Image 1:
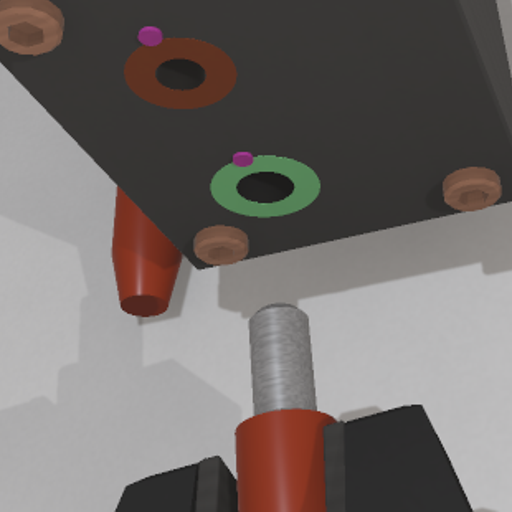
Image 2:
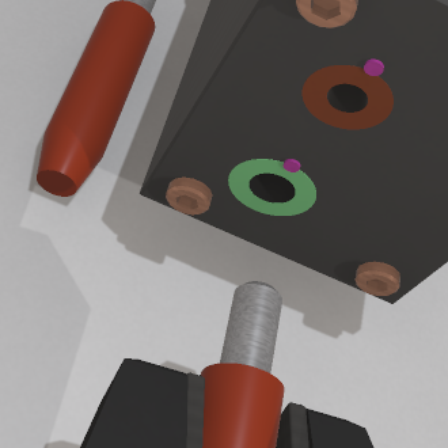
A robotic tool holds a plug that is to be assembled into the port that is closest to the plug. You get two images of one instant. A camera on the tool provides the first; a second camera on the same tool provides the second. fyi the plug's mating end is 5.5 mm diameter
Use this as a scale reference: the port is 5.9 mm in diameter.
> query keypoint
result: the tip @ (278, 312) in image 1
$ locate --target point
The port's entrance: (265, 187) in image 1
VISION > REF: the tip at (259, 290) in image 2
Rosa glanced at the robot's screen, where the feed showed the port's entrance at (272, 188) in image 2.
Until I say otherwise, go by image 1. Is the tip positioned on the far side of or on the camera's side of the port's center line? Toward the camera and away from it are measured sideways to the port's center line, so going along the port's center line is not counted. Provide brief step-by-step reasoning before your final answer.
Image 1: tip at (278, 312), port at (265, 187)
Image 2: tip at (259, 290), port at (272, 188)
Let g be the gap along the axis, d the offset away from image 1's camera, and s the offset to the right in image 1
s ≈ 1.0 mm
In image 1 it looks 11.5 mm out along the axis: 0.84 g + 0.55 d = 11.5
In image 2 it looks 1.3 mm across the axis (right is positive): -0.62 d + 0.79 s = 1.3
Solving: g = 14.2 mm, d = -0.8 mm
So: Camera's side
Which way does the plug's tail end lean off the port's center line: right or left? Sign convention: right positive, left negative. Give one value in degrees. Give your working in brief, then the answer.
Tip at (278, 312)
10 mm back along its center line: (285, 418)
If it were straight, that would be at (280, 418)
The difference has a component of 5.7 px right
At about 11.6 px/mm, that's 5.7 / 11.6 = 0.5 mm
Its tail end leans asin(0.5 / 10) = 3° that way, so its tip points left
So: 3
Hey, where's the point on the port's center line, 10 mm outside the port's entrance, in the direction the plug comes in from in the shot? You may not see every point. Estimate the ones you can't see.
(266, 275)
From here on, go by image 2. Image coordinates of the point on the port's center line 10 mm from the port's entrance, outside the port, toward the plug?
(255, 255)
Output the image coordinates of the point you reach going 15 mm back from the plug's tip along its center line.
(235, 419)
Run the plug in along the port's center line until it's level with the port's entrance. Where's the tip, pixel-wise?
(282, 190)
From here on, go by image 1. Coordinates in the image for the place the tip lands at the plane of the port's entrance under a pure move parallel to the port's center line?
(275, 182)
